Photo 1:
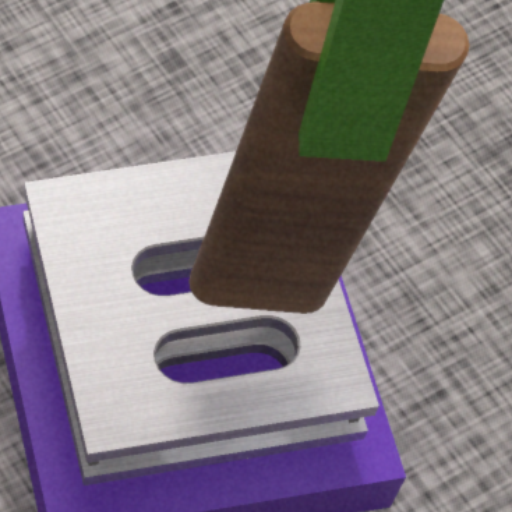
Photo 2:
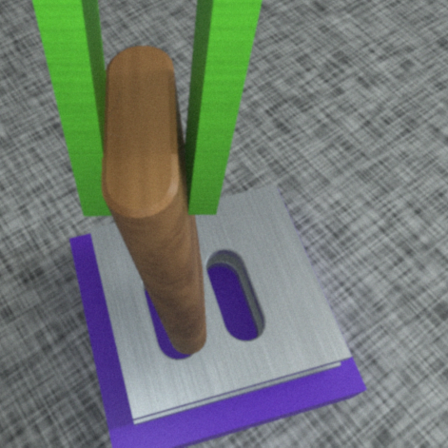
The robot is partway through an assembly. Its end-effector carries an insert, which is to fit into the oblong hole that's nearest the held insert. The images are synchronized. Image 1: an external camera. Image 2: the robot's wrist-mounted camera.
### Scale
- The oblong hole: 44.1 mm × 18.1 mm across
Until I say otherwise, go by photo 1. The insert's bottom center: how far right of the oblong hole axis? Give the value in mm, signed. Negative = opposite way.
4.0
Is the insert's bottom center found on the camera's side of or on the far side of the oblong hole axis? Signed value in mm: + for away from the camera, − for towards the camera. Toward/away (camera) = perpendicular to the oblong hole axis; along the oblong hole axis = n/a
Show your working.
Photo 1: bottom at (257, 288), oblong hole at (227, 349)
Photo 2: bottom at (186, 303), oblong hole at (169, 309)
Let g be the gap along the axis, d the offset away from photo 1's camera, and s the offset to the right in photo 1
s ≈ 4.0 mm
In photo 1 it looks 19.3 mm out along the axis: 0.51 g + 0.86 d - 0.01 s = 19.3
In photo 2 it looks 6.8 mm across the axis (right is positive): 0.99 d - 0.12 s = 6.8
Solving: g = 25.5 mm, d = 7.4 mm
Final answer: 7.4
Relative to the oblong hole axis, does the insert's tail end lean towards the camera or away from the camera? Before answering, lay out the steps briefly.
Bottom at (257, 288)
50 mm back along its center line: (294, 210)
If it were straight, that would be at (285, 189)
The difference has a component of 17.3 px towards the camera
At about 3.13 px/mm, that's 17.3 / 3.13 = 5.5 mm
Its tail end leans asin(5.5 / 50) = 6° that way, so its bottom points away from the camera
Final answer: Towards
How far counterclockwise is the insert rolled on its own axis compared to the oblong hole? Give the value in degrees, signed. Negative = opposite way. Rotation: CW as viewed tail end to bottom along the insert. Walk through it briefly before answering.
Across its bottom, its midline runs from (193, 283) to (322, 293)
Matched to the oblong hole, that would run from (194, 297) to (320, 279)
So it's rolled about 14° clockwise
Final answer: -14
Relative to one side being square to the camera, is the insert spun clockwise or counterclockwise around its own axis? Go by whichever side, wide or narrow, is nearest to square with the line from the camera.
Counterclockwise
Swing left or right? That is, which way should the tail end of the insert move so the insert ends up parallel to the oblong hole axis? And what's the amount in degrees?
4° left
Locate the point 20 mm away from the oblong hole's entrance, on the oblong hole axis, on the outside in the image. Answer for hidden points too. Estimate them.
(236, 315)
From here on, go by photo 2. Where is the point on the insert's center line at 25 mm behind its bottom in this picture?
(182, 285)
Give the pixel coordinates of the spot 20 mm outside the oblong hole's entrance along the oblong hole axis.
(170, 295)
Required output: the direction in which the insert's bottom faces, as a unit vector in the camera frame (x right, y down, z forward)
[0.13, 0.47, 0.87]
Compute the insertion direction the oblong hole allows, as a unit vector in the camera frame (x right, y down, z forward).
[0.01, 0.52, 0.85]
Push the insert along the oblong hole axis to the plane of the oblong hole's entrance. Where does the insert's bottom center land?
(183, 321)
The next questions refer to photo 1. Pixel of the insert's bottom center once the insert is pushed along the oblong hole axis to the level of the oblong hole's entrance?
(245, 332)
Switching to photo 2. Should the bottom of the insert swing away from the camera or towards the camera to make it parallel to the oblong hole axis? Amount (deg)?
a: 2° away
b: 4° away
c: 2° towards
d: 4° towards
d
